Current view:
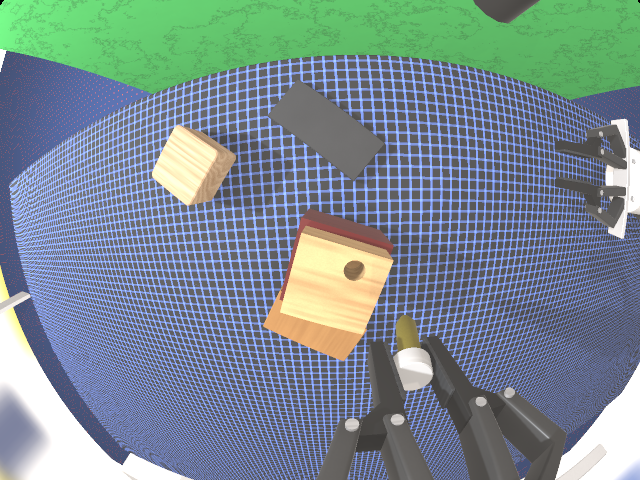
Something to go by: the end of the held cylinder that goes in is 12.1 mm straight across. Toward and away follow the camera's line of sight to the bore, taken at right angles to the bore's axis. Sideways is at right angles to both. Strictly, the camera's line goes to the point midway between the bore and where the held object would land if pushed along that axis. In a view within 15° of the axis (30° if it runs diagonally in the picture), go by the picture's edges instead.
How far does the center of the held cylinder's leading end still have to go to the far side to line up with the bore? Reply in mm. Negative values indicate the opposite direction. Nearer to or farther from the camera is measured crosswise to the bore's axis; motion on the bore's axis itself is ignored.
-38.9

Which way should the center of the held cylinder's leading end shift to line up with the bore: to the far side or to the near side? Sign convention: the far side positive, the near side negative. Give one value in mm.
-38.9

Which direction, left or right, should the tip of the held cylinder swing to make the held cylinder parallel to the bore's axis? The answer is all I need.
left

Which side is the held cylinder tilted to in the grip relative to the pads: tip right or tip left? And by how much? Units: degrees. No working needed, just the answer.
12° right

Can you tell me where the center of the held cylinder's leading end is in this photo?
(404, 318)

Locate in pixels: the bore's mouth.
(354, 270)

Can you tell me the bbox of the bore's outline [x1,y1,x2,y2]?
[343, 260, 365, 280]

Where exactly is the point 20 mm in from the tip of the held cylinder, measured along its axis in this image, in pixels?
(407, 338)

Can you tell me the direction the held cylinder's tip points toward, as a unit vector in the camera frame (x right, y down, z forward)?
[0.21, -0.28, 0.94]

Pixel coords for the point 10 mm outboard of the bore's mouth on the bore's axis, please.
(356, 277)

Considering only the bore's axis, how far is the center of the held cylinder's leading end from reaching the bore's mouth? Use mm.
7.2 mm

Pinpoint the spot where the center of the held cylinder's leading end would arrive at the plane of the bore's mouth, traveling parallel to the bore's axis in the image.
(402, 313)
